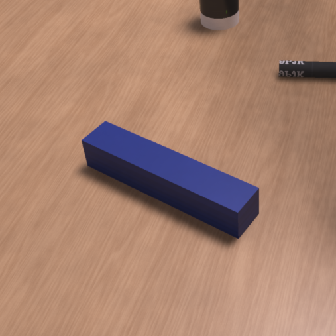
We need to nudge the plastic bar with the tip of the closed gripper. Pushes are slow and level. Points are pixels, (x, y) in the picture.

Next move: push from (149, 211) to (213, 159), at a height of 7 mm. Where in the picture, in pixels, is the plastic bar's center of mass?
(167, 176)

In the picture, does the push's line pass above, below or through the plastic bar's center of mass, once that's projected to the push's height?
Below it

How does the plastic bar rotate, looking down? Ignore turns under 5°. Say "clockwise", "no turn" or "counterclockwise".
counterclockwise
